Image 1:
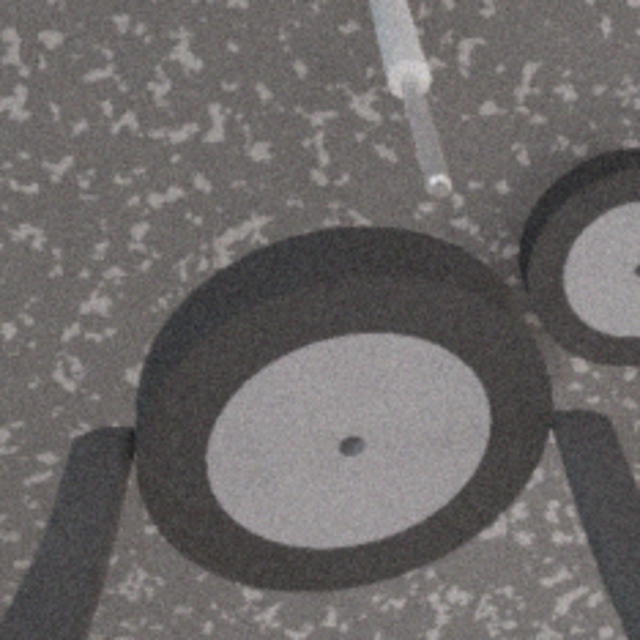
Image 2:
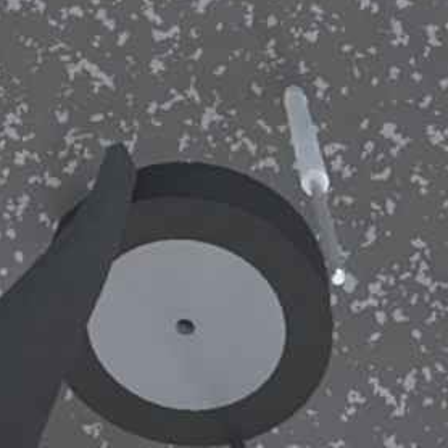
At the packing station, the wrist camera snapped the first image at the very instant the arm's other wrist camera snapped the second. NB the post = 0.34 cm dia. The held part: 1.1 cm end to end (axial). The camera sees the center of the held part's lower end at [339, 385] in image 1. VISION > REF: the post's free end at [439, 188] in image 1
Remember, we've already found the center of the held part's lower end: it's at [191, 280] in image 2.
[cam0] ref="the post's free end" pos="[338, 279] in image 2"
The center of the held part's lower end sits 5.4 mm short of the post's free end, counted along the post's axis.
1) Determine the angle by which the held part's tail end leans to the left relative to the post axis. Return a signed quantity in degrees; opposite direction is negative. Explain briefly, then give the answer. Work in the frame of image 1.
Leading end at [339, 385]
10 mm back along its center line: [351, 441]
If it were straight, that would be at [342, 435]
The difference has a component of 7.1 px to the right
At about 7.78 px/mm, that's 7.1 / 7.78 = 0.9 mm
Its tail end leans asin(0.9 / 10) = 5° that way, so its leading end points to the left
So: -5
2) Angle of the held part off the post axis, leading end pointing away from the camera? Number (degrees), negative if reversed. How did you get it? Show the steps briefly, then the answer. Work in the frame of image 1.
Leading end at [339, 385]
10 mm back along its center line: [351, 441]
If it were straight, that would be at [342, 435]
The difference has a component of 7.3 px further from the camera
At about 6.26 px/mm, that's 7.3 / 6.26 = 1.2 mm
Its tail end leans asin(1.2 / 10) = 7° that way, so its leading end points nearer to the camera
So: -7
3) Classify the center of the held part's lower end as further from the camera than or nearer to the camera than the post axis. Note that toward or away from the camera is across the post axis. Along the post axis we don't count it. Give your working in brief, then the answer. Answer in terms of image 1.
Image 1: leading end at [339, 385], post at [439, 188]
Image 2: leading end at [191, 280], post at [338, 279]
Let g be the gap along the axis, d the offset away from image 1's camera, and s the offset to the right in image 1
s ≈ -17.8 mm
In image 1 it looks 22.1 mm out along the axis: 0.49 g + 0.87 d + 0.11 s = 22.1
In image 2 it looks -28.6 mm across the axis (right is positive): -0.96 d + 0.28 s = -28.6
Solving: g = 5.4 mm, d = 24.6 mm
So: Further
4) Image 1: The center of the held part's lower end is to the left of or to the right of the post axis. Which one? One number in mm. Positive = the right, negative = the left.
-17.8
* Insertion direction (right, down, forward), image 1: [-0.10, -0.35, 0.93]
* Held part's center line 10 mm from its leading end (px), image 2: [185, 323]
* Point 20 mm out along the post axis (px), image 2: [356, 353]
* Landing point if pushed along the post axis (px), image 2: [192, 262]
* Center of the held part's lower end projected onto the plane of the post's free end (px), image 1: [337, 361]
